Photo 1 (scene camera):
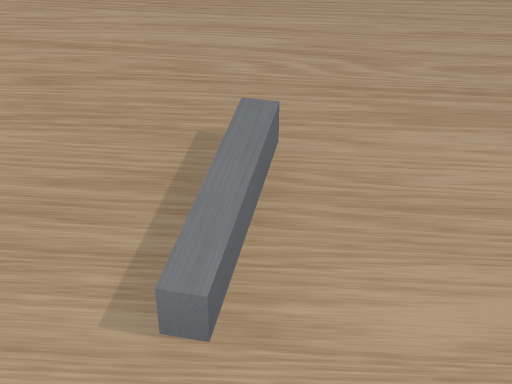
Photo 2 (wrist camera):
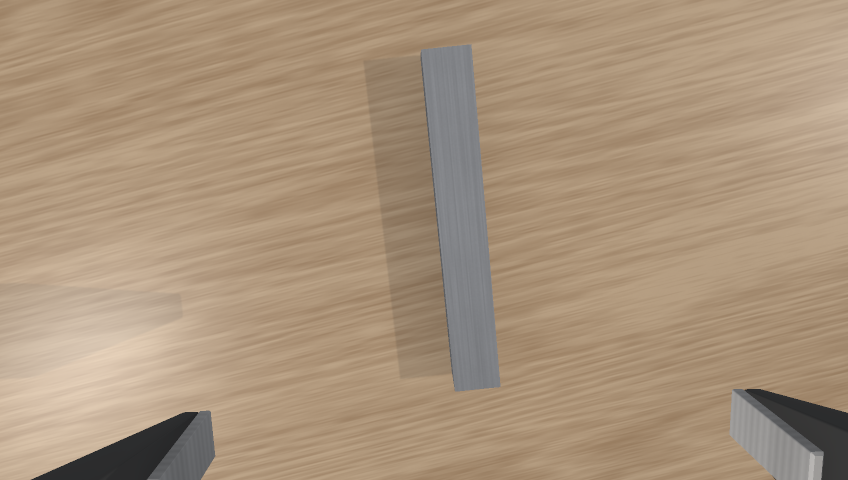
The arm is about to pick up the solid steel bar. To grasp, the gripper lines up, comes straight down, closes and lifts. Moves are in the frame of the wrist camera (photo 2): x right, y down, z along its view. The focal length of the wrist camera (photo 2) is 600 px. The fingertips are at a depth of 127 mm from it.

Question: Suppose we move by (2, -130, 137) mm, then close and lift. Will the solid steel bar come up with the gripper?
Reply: No
